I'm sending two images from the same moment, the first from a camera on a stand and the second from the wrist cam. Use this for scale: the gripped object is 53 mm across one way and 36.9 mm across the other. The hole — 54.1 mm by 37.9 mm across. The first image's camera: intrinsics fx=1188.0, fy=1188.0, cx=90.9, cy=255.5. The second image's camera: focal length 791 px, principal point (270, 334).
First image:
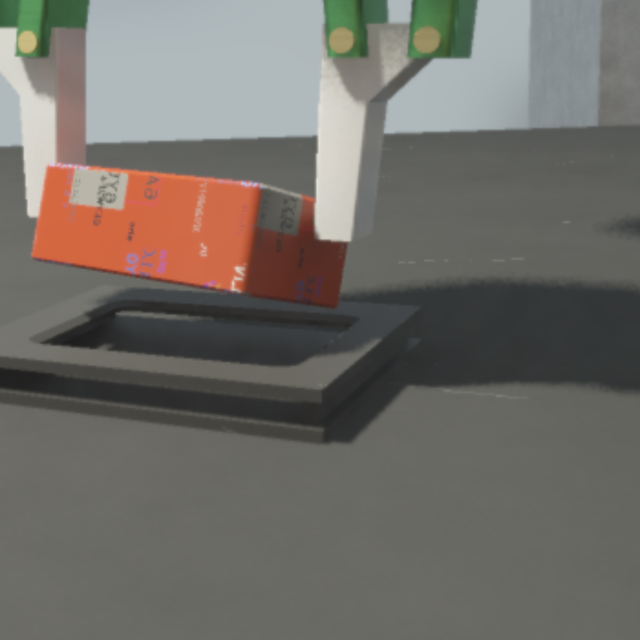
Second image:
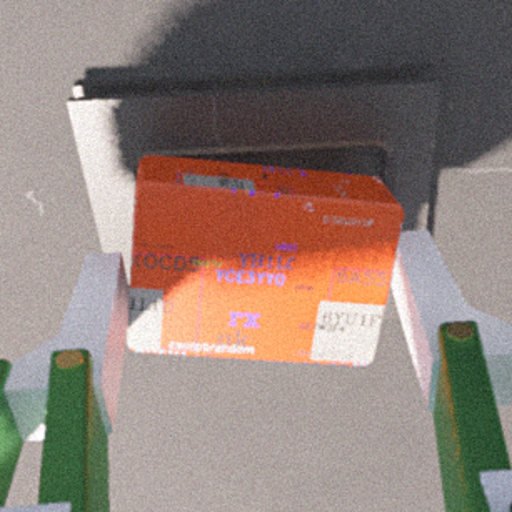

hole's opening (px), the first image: (195, 329)
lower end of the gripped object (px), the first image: (182, 284)
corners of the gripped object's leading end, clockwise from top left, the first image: (30, 259), (135, 275), (337, 309), (242, 295)
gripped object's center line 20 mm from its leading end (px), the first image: (197, 186)
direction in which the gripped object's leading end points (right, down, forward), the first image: [-0.16, 0.99, 0.00]
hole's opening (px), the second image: (268, 225)
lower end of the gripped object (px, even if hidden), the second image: (254, 245)
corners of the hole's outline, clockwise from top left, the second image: (140, 159), (388, 146), (380, 282), (164, 293)
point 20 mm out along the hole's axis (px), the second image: (269, 278)
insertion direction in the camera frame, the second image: [-0.02, -0.68, 0.74]
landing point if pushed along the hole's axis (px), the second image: (254, 222)
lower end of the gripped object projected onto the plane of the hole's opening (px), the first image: (183, 326)

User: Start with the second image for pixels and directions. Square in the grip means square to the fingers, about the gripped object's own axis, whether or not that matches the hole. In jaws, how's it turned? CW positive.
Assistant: +11°

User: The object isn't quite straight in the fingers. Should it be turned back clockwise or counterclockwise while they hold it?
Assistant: It should be turned back counterclockwise, 11 degrees.

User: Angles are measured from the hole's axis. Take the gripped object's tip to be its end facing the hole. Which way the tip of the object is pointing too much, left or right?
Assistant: It points too much to the left.

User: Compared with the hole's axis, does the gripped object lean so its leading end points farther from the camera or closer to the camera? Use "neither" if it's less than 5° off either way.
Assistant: farther

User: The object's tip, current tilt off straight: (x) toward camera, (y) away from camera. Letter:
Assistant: y

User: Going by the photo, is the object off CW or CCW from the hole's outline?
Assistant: It's off 11° CW.

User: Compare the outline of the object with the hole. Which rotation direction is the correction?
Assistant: Counterclockwise

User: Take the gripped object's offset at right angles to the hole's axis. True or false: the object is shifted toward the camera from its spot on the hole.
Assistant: True

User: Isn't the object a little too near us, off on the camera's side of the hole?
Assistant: Yes

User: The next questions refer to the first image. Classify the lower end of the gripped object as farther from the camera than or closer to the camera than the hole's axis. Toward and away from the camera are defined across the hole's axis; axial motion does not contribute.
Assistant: farther

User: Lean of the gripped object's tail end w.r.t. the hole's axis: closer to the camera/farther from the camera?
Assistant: farther

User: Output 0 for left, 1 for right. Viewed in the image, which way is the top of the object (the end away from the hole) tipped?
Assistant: 1

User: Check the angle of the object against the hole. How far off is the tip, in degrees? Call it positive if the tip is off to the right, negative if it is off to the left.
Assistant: -11°
